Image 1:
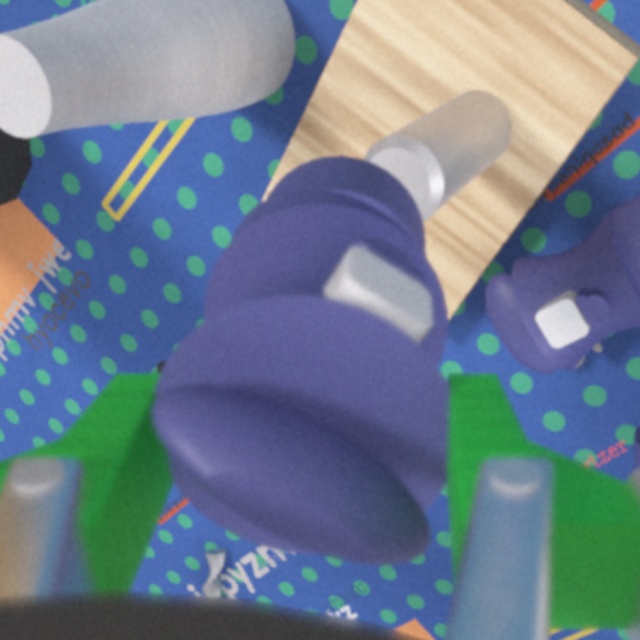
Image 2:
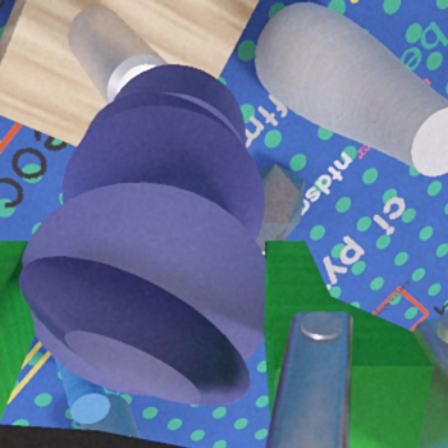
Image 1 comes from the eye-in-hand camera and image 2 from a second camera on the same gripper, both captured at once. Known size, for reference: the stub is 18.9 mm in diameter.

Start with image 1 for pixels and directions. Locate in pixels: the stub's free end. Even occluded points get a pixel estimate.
(397, 184)
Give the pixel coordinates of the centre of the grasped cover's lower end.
(341, 240)
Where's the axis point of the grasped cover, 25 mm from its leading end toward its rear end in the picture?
(331, 297)
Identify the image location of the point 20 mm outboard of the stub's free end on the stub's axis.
(359, 211)
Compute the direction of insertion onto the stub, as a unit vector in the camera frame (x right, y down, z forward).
[0.35, -0.51, 0.79]
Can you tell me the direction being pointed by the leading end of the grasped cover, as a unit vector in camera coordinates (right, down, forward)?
[0.00, -0.56, 0.83]
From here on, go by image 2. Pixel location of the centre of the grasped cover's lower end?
(176, 134)
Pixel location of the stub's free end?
(146, 94)
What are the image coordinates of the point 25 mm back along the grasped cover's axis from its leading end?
(168, 182)
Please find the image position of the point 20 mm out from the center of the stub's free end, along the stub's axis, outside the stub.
(168, 121)
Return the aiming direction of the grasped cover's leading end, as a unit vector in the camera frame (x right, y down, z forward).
[0.00, -0.56, 0.83]
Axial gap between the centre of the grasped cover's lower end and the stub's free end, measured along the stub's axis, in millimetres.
32.3 mm
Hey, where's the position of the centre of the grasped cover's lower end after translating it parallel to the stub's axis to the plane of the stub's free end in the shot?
(138, 89)
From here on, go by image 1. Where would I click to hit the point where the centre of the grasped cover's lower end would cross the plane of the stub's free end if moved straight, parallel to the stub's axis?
(405, 193)
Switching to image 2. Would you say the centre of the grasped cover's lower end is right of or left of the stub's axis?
left
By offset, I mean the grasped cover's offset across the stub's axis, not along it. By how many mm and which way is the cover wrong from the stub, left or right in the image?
1.8 mm left
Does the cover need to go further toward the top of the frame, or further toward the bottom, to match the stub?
Further toward the bottom
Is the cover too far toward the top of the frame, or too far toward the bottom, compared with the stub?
Too far toward the top
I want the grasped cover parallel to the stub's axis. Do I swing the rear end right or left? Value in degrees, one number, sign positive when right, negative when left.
21
